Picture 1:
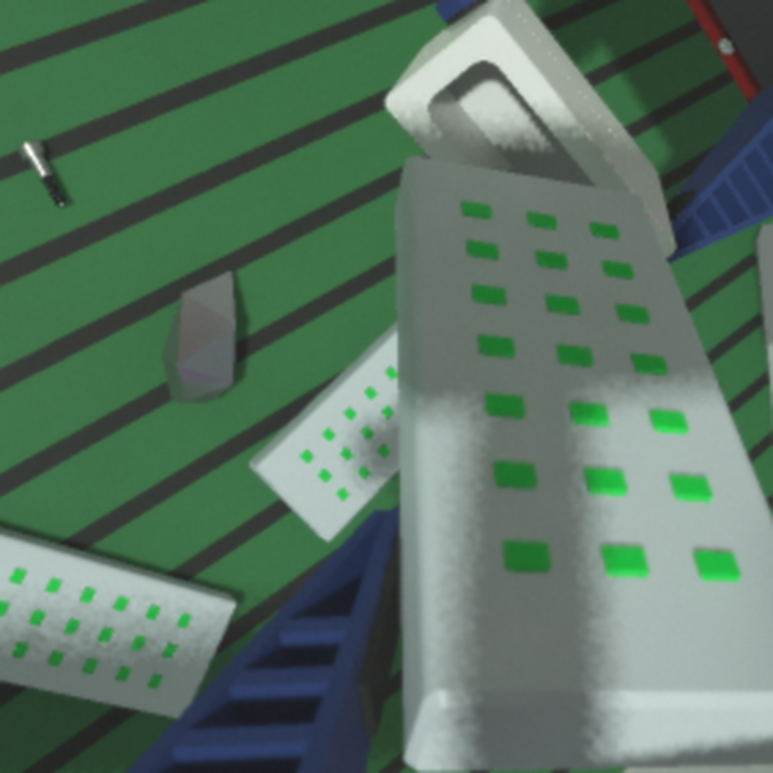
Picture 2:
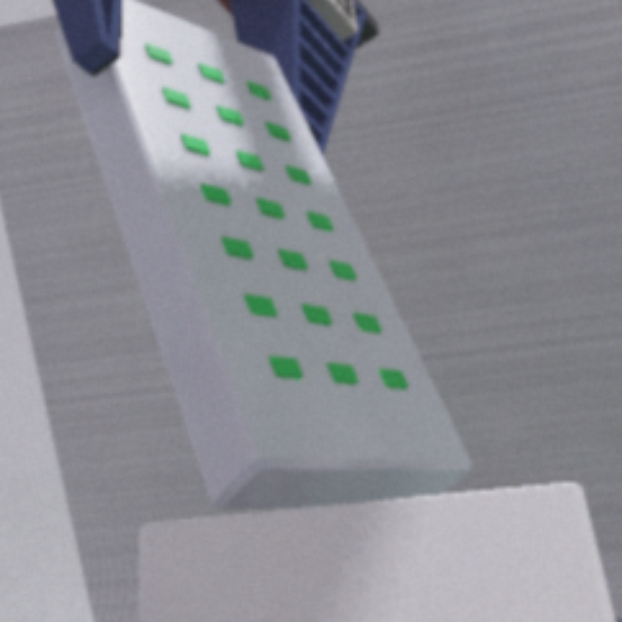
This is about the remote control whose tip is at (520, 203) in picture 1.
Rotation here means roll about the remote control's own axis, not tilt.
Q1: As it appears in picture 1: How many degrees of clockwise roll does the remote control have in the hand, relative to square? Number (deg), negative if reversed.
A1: 19
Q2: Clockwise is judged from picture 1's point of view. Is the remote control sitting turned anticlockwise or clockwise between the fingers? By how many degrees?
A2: clockwise, 19°
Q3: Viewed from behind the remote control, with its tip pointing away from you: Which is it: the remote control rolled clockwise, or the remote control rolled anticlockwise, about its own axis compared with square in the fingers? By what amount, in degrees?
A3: clockwise, 19°
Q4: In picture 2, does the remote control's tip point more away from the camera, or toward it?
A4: toward
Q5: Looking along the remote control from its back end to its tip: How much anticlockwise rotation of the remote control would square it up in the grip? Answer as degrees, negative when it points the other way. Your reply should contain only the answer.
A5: 19
